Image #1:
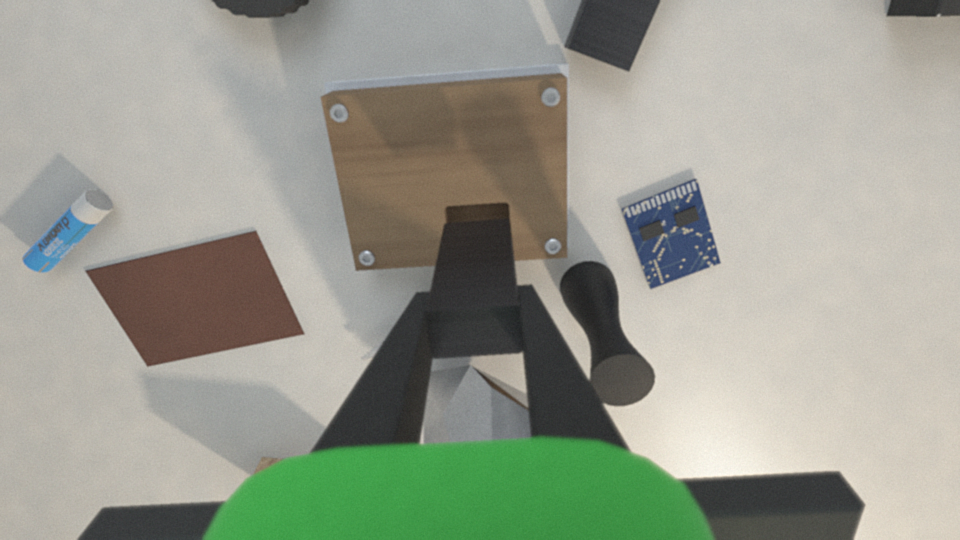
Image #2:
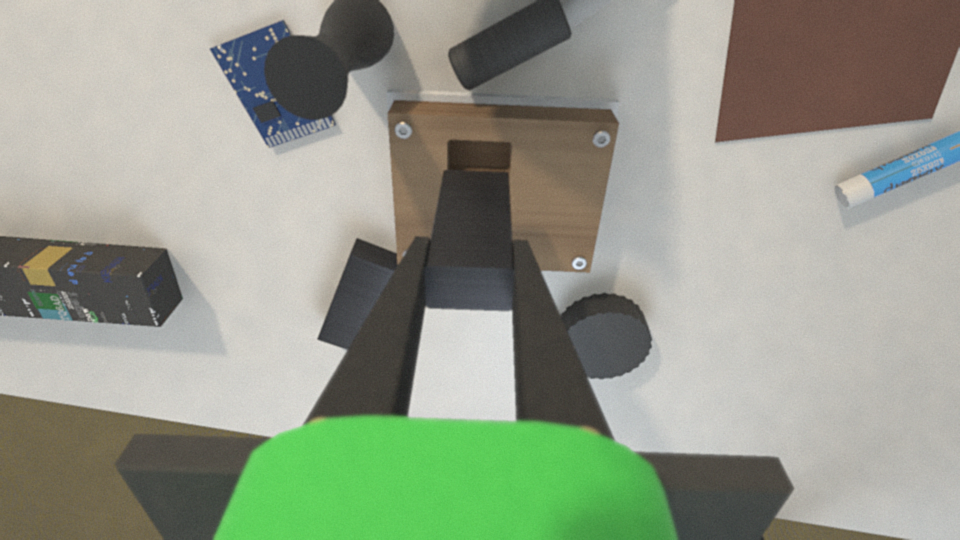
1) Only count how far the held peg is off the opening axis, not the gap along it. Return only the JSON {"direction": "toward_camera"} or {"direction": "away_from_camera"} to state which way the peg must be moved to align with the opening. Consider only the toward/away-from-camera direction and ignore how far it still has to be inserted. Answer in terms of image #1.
{"direction": "away_from_camera"}
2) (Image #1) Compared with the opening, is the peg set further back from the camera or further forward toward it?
Further forward
